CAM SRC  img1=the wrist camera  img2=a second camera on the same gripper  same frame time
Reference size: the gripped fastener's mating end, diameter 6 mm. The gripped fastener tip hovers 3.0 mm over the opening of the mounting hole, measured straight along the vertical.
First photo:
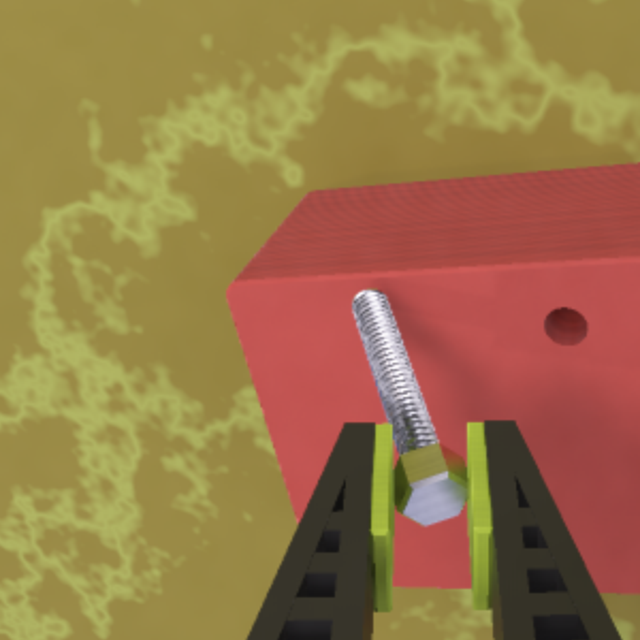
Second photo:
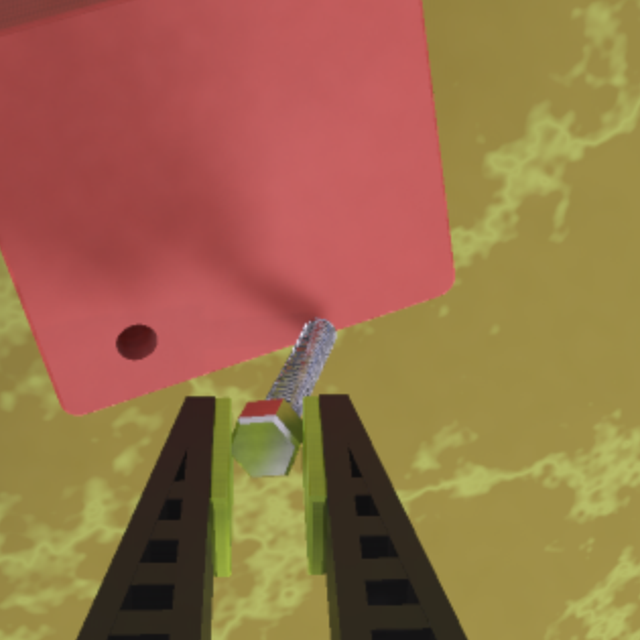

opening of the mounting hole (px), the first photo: (565, 326)
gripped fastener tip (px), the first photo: (368, 302)
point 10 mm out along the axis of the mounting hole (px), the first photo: (556, 360)
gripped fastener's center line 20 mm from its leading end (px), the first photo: (397, 386)
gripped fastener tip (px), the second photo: (320, 332)
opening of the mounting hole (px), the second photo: (136, 342)
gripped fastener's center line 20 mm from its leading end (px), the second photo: (296, 380)
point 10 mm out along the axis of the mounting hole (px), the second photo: (147, 375)
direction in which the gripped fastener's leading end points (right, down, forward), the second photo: [0.22, -0.31, 0.92]
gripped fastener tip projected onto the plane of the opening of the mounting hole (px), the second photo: (315, 323)
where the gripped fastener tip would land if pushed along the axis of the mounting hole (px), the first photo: (374, 292)
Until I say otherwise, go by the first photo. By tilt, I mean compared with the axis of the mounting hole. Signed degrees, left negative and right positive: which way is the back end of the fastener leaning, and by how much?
+30.7°
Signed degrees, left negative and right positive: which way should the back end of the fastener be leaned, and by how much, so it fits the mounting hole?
-30.7°
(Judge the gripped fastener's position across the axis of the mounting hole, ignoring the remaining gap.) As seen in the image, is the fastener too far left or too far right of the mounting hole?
Too far left
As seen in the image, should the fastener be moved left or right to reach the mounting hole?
Right
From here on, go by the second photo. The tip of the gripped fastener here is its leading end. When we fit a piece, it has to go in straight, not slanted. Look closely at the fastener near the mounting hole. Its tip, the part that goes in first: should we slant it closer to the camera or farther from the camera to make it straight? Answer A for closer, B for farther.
A
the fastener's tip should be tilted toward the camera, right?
yes
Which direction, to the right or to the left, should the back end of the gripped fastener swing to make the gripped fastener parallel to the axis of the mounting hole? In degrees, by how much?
23.6° right
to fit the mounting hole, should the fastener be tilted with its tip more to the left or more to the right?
left
